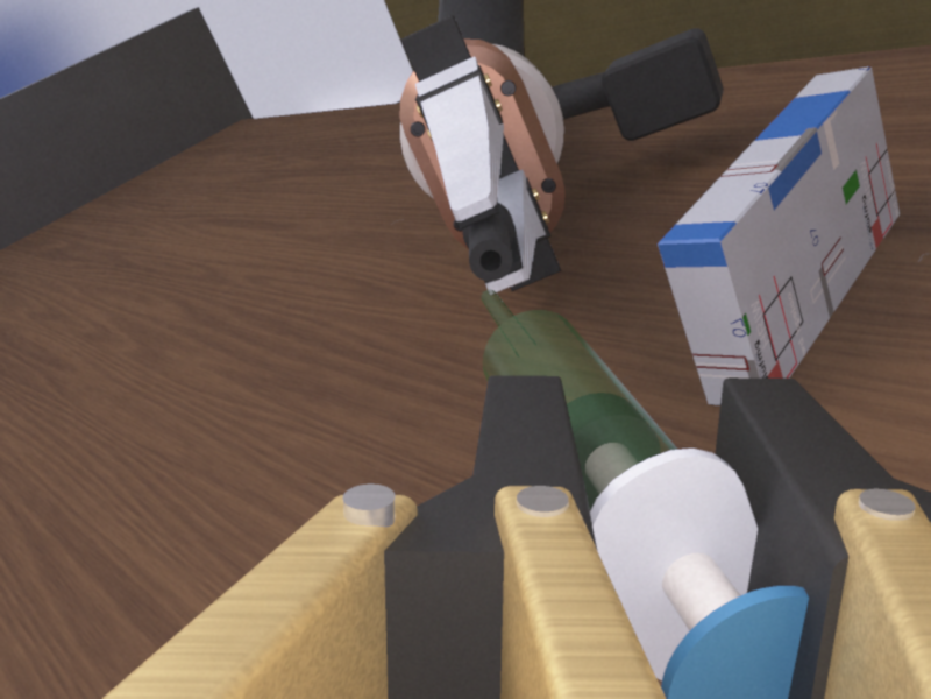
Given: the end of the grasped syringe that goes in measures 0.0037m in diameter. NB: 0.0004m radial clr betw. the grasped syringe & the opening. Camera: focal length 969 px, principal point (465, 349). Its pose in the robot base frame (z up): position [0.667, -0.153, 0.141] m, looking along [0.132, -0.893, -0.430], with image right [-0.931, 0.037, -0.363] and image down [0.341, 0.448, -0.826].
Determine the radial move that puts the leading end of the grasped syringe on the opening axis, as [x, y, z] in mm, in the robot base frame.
[-0.7, 0.1, -0.6]
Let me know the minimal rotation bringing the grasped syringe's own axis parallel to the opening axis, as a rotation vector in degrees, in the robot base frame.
[11, 1, -12]
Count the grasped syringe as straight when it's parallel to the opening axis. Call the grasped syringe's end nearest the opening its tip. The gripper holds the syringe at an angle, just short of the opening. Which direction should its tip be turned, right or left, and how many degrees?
Right, 14.5 degrees
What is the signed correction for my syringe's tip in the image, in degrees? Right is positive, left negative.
14.5°
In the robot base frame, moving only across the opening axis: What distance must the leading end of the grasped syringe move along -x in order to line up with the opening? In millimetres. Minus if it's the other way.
0.7
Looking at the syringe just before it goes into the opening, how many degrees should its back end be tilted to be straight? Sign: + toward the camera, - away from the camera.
+7.0°
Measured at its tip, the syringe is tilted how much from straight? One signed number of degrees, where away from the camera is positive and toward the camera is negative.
-7.0°
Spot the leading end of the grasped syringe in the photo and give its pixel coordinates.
(489, 297)
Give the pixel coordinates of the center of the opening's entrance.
(490, 260)
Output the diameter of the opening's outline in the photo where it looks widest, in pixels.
22 px
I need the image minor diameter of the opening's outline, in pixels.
21 px
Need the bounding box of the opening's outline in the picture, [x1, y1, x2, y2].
[479, 250, 501, 271]
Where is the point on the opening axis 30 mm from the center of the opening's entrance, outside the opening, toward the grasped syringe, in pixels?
(494, 306)
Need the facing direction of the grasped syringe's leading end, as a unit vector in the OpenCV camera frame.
[-0.25, -0.43, 0.87]
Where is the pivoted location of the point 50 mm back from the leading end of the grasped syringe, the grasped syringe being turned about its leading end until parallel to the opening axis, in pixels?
(495, 412)
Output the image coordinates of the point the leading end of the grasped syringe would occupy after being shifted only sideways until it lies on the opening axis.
(493, 298)
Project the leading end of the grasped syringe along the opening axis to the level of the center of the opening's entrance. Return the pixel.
(486, 259)
